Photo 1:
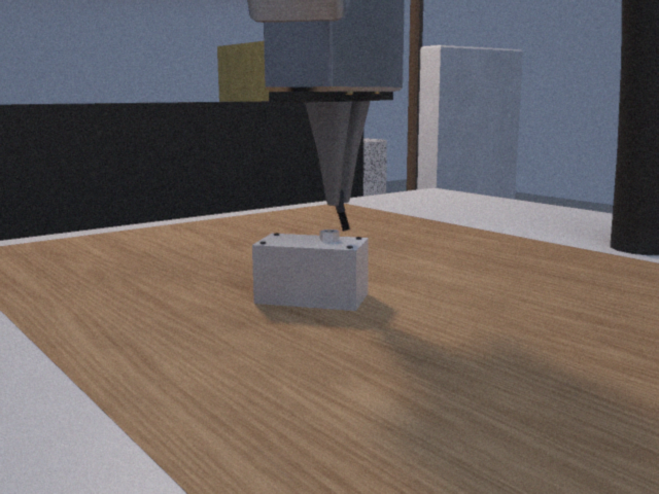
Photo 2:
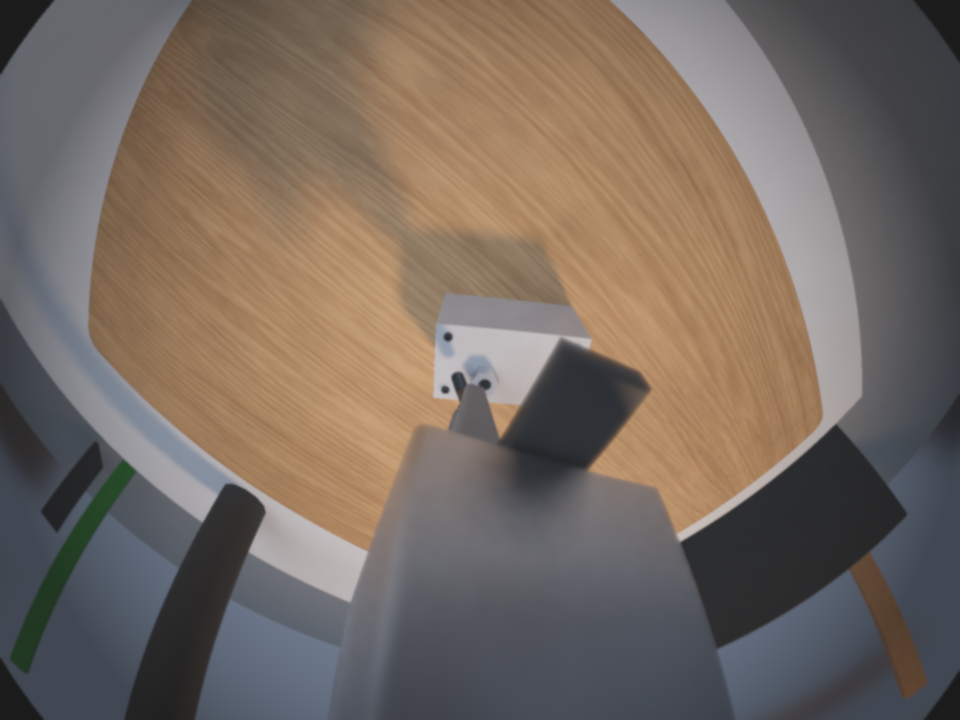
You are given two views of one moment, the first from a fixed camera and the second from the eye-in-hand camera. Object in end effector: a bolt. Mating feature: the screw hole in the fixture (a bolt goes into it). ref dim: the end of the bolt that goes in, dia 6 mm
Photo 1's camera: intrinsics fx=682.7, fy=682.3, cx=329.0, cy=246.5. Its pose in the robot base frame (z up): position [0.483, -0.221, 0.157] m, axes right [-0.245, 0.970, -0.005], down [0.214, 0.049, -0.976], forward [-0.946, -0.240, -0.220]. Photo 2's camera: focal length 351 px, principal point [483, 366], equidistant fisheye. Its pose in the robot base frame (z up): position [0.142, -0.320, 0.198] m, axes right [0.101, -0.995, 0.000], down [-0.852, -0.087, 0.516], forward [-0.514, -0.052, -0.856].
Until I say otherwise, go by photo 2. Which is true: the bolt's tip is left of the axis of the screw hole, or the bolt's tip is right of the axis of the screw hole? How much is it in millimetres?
Left, 12.2 mm
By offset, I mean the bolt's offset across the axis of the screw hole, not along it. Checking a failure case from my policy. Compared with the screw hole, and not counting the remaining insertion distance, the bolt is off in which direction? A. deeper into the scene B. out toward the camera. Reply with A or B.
B
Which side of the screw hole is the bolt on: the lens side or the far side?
the lens side
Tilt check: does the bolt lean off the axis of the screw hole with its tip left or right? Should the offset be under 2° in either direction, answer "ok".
Left
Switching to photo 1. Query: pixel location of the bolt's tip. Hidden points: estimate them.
[346, 230]
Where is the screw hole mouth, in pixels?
[329, 231]
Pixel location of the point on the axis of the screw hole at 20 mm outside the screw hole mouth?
[329, 201]
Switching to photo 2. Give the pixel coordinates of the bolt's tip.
[457, 376]
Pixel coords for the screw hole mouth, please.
[484, 384]
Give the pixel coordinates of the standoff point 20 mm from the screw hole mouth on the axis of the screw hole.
[484, 413]
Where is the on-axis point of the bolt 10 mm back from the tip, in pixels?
[462, 390]
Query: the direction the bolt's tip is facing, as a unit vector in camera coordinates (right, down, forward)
[-0.28, -0.54, 0.79]
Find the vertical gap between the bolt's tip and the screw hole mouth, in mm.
1.9 mm
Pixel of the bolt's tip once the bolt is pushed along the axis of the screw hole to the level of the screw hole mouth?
[457, 374]
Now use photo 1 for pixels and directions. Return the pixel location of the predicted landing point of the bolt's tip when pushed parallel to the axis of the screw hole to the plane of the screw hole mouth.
[346, 233]
